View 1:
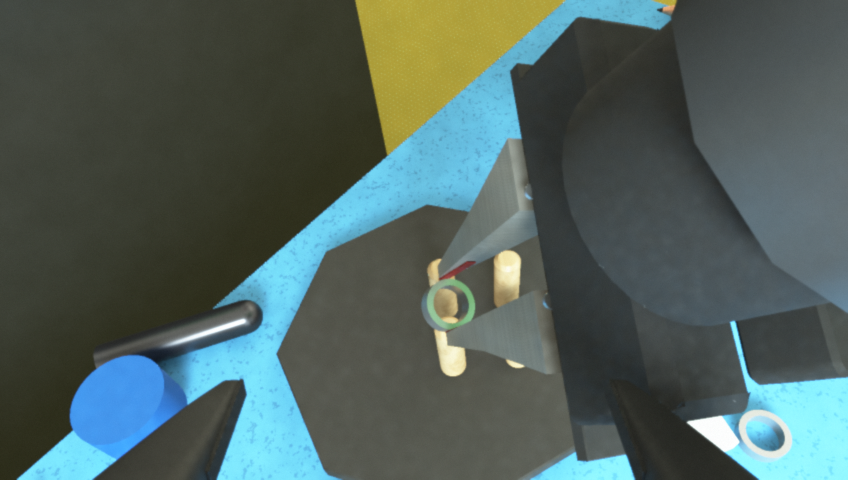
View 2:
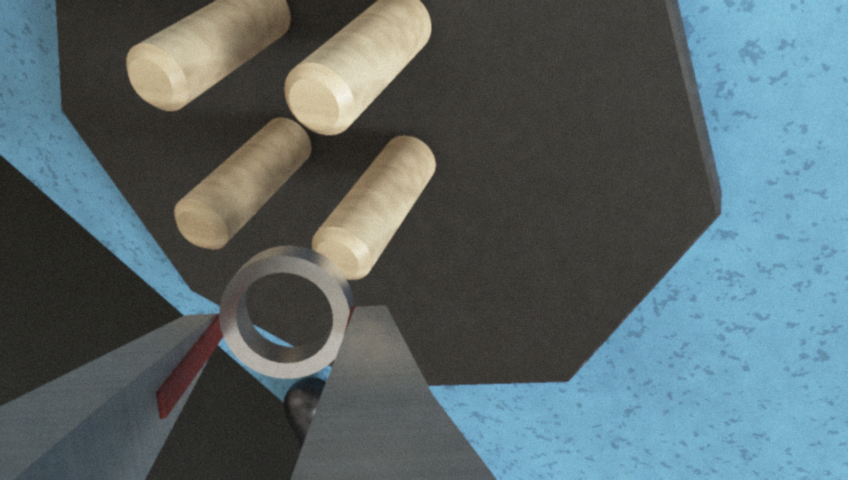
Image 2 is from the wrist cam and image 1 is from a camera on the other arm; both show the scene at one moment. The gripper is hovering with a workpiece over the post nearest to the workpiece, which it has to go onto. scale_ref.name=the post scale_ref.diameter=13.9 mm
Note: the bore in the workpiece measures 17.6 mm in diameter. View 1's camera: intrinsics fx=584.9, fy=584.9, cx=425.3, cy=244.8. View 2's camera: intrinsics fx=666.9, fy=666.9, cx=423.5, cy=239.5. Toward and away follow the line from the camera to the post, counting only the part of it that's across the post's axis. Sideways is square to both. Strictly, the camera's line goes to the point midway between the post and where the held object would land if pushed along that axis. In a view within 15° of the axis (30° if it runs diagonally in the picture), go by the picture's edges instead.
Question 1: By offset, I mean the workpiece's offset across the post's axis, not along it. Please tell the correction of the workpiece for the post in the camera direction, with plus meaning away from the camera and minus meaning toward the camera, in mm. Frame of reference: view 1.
-3 mm

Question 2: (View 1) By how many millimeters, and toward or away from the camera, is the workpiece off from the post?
3 mm away from the camera.

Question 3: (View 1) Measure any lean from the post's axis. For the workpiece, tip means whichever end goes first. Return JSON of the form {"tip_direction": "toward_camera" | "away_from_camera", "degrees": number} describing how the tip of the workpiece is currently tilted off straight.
{"tip_direction": "away_from_camera", "degrees": 22}

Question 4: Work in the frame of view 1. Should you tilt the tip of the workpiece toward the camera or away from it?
toward

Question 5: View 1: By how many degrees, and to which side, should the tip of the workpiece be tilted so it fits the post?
23° to the right
